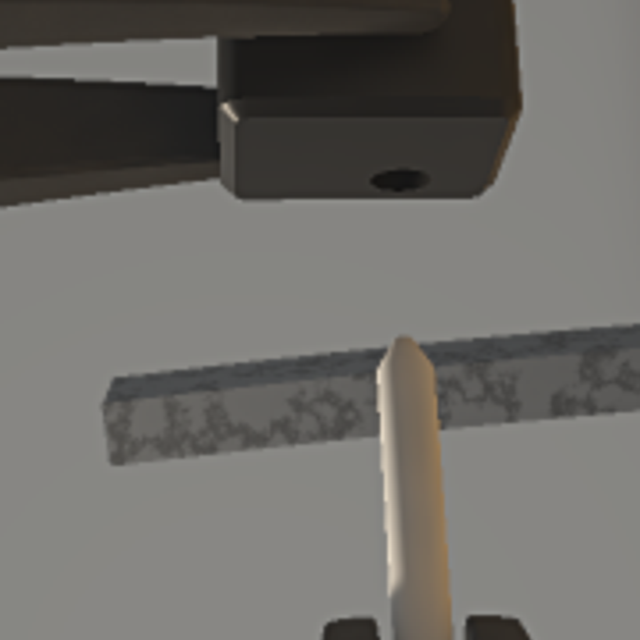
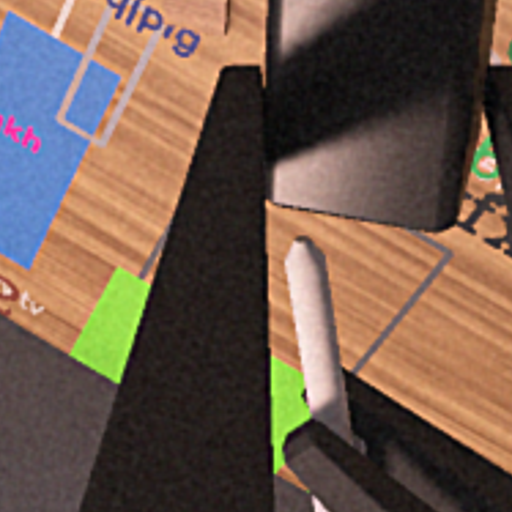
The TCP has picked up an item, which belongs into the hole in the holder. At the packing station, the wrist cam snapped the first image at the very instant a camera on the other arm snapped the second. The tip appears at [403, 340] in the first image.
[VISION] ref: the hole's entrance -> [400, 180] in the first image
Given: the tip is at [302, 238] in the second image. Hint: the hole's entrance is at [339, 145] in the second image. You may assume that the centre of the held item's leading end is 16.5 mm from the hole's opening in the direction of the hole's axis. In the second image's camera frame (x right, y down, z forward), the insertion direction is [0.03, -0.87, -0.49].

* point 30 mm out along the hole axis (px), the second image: [325, 317]
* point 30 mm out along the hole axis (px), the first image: [413, 456]
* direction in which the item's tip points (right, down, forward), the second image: [-0.16, -0.88, -0.44]
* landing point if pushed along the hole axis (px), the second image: [308, 140]
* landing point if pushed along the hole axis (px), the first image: [396, 195]
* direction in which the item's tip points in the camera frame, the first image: [-0.03, -0.97, 0.25]
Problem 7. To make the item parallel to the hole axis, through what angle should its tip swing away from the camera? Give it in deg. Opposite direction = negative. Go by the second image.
-2
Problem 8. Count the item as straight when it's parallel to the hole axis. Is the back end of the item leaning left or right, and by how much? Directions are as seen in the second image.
Right, 11°
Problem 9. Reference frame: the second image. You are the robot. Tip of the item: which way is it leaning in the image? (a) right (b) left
b
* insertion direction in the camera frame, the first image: [-0.02, -1.00, 0.06]
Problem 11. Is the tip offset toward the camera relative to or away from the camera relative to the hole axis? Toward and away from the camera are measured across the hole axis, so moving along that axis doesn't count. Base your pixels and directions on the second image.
away
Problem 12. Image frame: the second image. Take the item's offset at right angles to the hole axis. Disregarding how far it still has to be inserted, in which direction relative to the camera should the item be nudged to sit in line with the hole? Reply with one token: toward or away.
toward
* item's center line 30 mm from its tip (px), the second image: [327, 398]
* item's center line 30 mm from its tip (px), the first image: [421, 610]
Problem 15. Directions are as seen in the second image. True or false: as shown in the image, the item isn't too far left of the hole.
False
